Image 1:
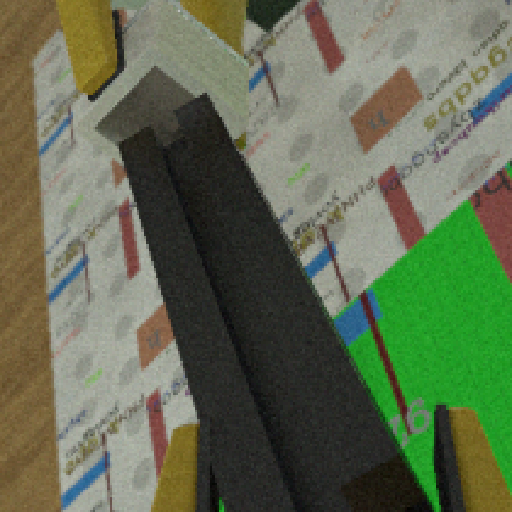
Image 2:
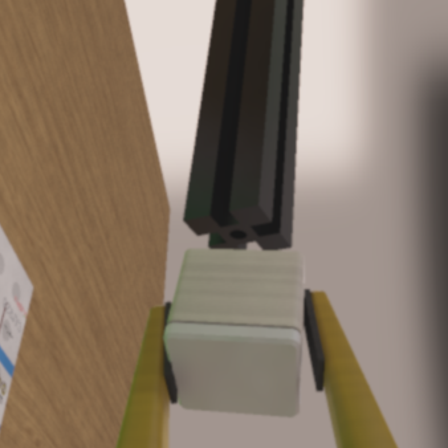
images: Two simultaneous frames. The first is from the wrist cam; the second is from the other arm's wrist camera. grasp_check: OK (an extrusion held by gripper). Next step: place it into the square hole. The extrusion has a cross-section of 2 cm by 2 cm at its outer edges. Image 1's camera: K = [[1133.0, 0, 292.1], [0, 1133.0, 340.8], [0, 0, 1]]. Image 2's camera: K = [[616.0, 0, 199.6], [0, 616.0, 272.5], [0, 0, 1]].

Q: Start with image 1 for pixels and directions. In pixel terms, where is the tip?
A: (187, 159)

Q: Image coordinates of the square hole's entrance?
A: (162, 126)

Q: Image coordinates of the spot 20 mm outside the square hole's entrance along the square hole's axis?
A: (156, 182)

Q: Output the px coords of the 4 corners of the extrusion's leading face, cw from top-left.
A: (117, 143), (206, 91), (253, 173), (168, 222)

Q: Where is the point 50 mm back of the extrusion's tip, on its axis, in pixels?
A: (234, 272)

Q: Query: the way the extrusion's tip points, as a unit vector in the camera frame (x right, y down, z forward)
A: [-0.23, -0.50, 0.83]

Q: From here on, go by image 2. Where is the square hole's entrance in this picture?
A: (246, 291)

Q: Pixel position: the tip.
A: (238, 234)

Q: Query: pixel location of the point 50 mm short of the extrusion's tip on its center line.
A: (252, 83)

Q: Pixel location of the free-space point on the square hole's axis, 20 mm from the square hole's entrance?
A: (254, 234)

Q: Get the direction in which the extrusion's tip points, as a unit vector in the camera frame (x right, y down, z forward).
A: [-0.11, 0.88, -0.46]

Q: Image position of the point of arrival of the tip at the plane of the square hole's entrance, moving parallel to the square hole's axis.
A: (231, 275)

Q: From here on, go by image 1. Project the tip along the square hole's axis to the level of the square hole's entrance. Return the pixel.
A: (189, 120)

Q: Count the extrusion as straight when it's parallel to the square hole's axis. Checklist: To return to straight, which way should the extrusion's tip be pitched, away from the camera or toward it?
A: The tip should be pitched 13.7° toward the camera.

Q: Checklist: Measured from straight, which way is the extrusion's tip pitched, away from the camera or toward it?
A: The tip is pitched 13.7° away from the camera.

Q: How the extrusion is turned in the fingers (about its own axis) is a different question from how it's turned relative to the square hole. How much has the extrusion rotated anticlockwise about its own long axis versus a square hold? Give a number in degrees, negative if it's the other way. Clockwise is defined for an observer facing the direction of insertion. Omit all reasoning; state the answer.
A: 22.9

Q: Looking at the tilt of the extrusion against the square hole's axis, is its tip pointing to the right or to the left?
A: Left

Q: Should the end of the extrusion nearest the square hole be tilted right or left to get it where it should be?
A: right

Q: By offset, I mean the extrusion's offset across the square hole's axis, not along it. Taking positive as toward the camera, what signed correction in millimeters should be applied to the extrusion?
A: -2 mm

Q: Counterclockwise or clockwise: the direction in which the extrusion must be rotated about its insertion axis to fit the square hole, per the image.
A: counterclockwise

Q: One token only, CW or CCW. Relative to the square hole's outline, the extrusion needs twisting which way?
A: CCW

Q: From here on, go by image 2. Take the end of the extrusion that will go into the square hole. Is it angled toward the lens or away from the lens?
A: Away from the lens

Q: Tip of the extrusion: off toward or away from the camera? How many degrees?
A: Away, 16.7°
